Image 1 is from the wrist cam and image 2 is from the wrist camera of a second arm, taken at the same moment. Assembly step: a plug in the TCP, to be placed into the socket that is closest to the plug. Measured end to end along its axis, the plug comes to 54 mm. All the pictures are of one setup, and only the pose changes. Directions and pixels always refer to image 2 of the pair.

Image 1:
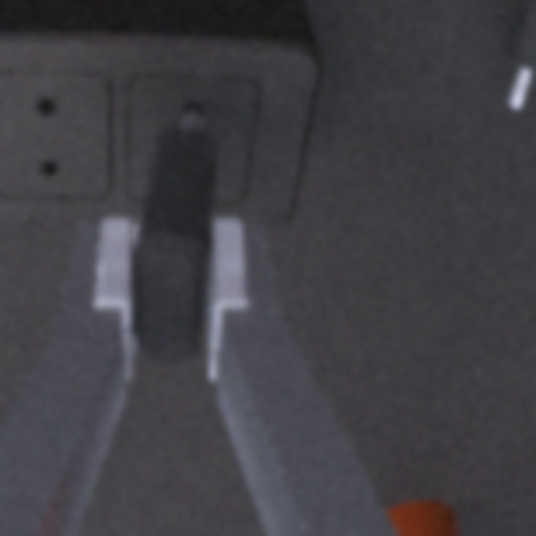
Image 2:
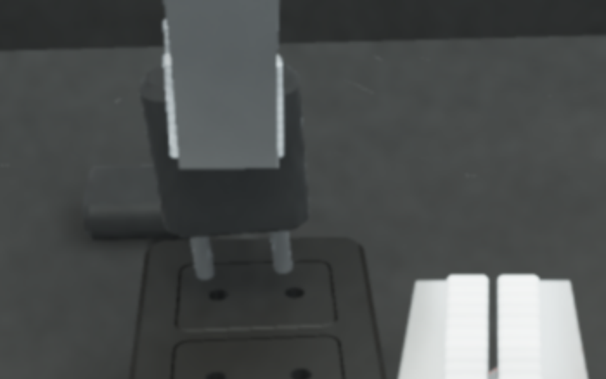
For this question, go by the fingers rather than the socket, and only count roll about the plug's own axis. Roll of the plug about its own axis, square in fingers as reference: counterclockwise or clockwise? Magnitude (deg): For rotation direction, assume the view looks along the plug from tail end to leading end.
clockwise, 2°
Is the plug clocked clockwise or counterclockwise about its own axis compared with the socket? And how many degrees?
counterclockwise, 1°
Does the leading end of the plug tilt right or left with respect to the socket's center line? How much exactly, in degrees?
right, 3°
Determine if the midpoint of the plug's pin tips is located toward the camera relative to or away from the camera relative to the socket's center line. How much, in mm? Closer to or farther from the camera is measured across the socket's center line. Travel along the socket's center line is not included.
toward, 0.2 mm
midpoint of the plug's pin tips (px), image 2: [244, 272]
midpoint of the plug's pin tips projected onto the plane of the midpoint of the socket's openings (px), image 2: [246, 294]

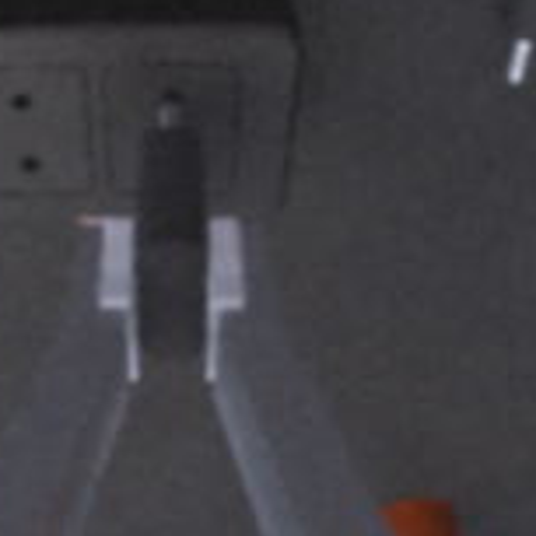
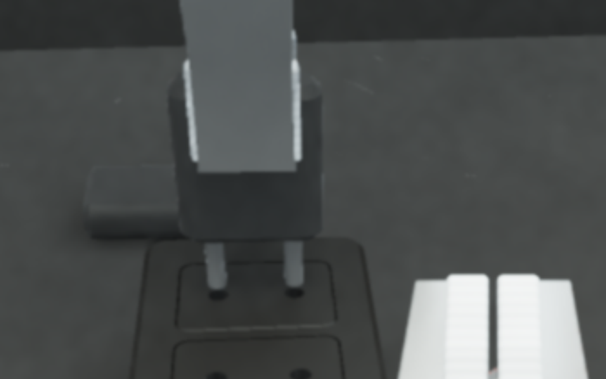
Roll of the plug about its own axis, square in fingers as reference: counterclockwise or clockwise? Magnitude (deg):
0°
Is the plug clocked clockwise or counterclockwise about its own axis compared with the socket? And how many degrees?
0°
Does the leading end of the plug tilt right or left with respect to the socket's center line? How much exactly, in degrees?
0°
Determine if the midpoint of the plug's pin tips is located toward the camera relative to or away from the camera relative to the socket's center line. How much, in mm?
0.0 mm
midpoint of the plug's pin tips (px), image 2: [256, 284]
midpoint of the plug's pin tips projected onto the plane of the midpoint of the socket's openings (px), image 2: [256, 294]
